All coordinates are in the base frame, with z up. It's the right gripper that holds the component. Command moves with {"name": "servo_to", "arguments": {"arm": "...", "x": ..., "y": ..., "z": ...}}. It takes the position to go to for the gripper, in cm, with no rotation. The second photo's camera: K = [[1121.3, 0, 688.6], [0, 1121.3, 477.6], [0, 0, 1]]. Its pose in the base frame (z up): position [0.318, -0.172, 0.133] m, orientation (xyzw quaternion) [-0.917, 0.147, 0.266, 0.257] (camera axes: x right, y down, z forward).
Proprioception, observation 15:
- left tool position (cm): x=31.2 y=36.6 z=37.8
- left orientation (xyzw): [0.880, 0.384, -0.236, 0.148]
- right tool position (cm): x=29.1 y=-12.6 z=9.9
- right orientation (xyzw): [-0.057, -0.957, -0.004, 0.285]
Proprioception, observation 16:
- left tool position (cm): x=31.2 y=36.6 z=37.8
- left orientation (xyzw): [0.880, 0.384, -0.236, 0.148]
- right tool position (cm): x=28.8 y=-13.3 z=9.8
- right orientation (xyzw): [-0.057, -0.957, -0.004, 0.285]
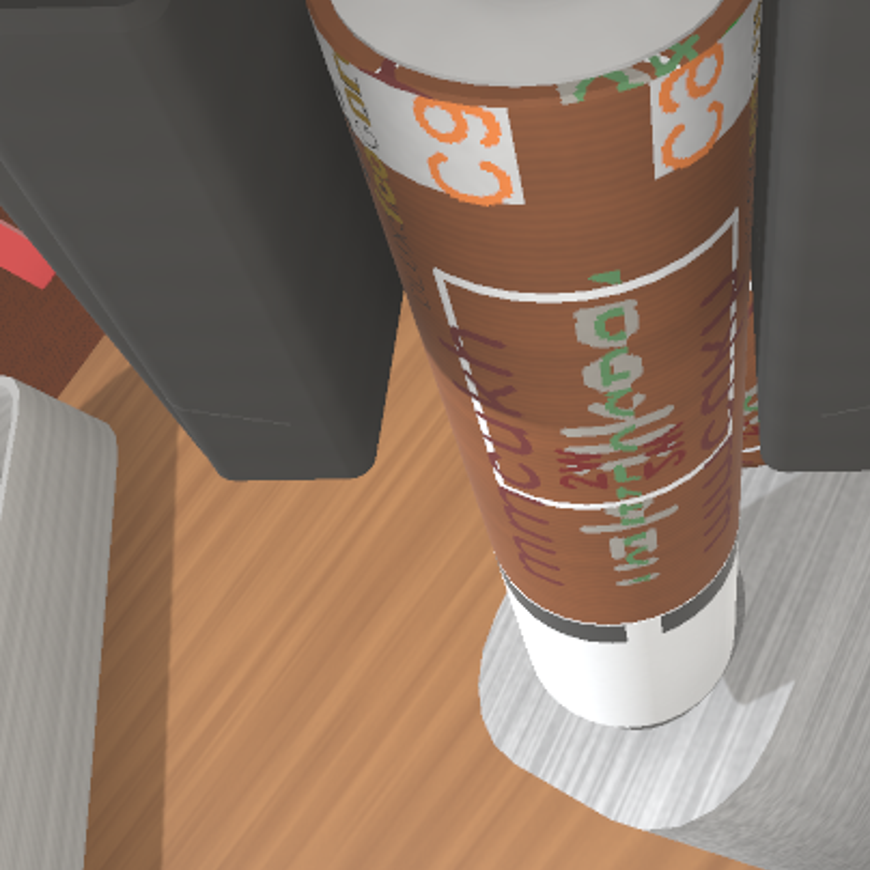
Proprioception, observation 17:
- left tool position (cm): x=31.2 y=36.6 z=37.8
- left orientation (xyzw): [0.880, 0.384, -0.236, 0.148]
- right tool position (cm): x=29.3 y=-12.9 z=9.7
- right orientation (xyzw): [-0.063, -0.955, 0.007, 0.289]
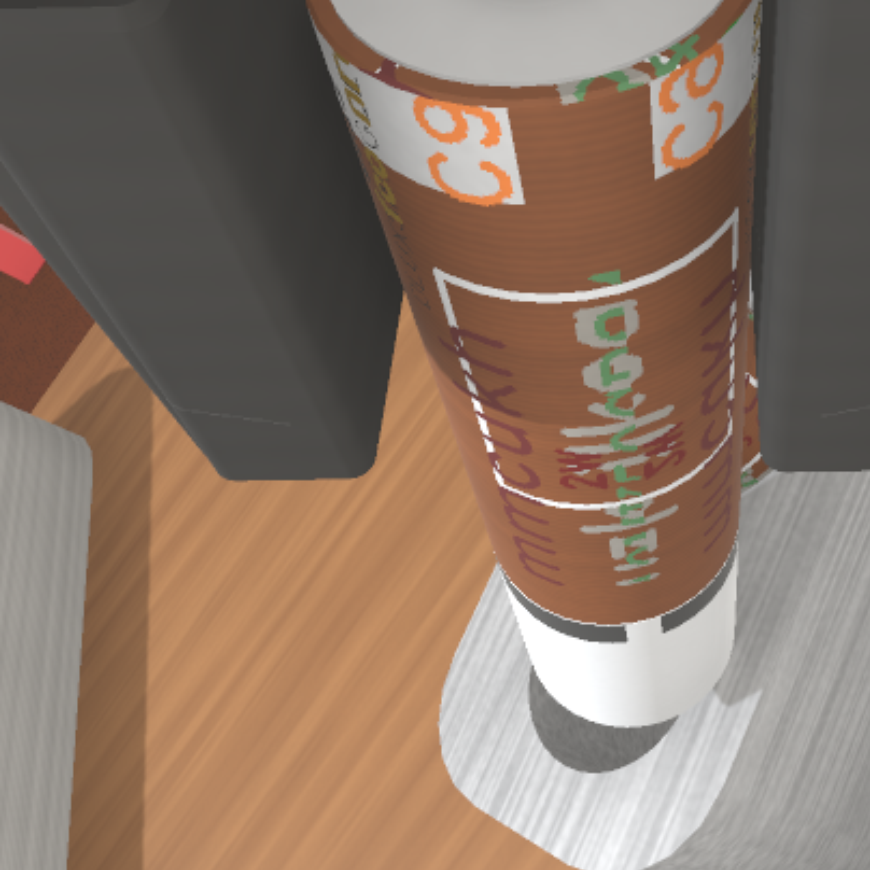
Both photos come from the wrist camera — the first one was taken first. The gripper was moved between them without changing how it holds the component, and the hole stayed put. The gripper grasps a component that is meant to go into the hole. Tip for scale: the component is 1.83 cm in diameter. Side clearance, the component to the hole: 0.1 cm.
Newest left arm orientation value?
[0.880, 0.384, -0.236, 0.148]
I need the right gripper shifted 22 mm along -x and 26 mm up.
{"name": "servo_to", "arguments": {"arm": "right", "x": 27.1, "y": -12.9, "z": 12.3}}
